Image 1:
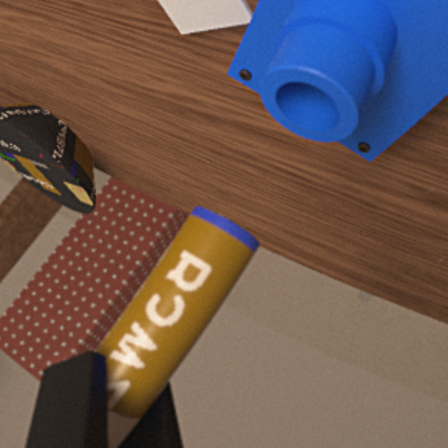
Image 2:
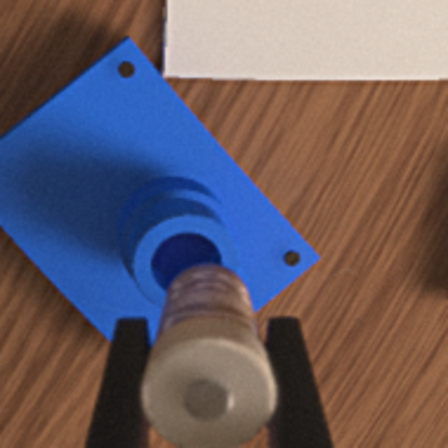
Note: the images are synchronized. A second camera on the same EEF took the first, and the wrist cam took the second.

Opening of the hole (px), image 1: [307, 107]
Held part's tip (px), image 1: [228, 224]
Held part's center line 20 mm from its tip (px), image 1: [168, 314]
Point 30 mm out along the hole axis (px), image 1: [243, 226]
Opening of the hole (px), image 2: [186, 265]
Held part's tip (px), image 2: [207, 302]
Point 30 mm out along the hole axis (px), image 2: [208, 320]
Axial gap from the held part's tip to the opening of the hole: 30.2 mm
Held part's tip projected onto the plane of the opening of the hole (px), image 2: [186, 249]
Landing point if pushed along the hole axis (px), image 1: [293, 108]
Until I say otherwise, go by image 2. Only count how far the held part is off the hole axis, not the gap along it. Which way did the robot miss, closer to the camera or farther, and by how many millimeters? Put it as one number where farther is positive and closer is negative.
-3.5 mm
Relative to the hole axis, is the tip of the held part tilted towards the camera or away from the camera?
Away
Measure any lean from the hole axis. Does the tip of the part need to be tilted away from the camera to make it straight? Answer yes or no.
no
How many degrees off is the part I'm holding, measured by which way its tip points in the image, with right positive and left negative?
5°
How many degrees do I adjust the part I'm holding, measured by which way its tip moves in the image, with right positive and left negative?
-5°
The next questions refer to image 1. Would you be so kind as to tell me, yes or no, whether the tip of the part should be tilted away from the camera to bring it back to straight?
Yes
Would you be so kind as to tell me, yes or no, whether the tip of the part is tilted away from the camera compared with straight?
No
